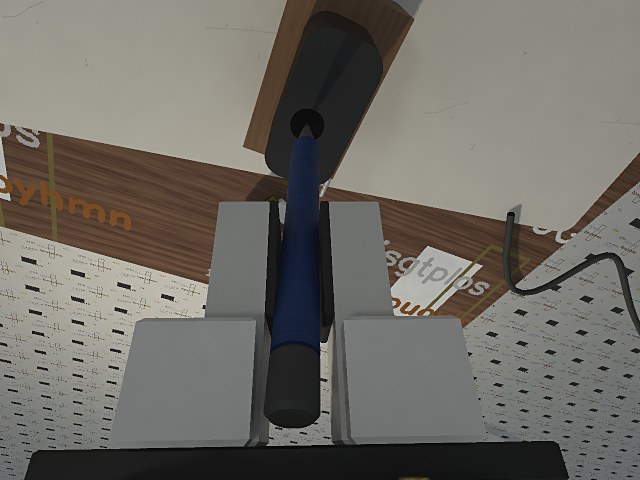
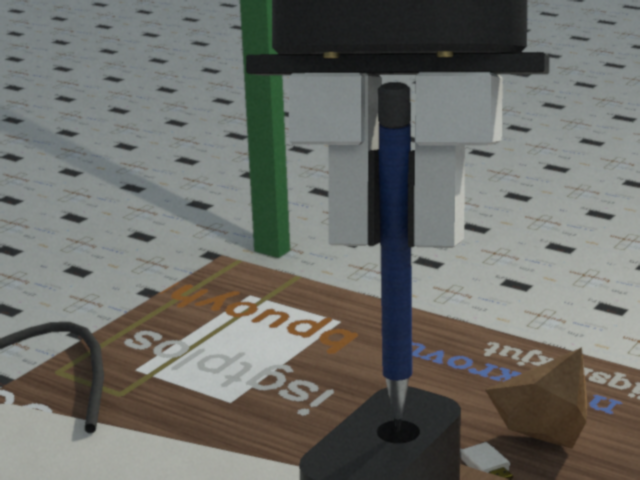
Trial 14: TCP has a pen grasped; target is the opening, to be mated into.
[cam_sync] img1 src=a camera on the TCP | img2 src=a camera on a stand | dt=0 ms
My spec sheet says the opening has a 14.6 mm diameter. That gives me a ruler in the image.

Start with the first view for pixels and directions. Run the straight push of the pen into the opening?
Yes. It's lined up and straight, so guide it straight in.
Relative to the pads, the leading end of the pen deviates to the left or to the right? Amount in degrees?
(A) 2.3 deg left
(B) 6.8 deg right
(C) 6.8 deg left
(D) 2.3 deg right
D
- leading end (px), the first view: (306, 123)
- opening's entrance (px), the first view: (307, 125)
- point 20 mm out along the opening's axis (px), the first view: (306, 147)
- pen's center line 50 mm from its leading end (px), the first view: (303, 188)
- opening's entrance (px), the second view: (398, 431)
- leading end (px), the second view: (398, 431)
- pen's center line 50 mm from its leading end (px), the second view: (396, 297)
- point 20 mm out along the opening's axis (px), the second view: (397, 380)
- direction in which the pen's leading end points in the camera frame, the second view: [0.03, 0.91, 0.42]
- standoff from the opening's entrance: 1.0 mm
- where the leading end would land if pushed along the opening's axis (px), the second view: (398, 433)
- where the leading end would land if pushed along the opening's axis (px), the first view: (306, 122)
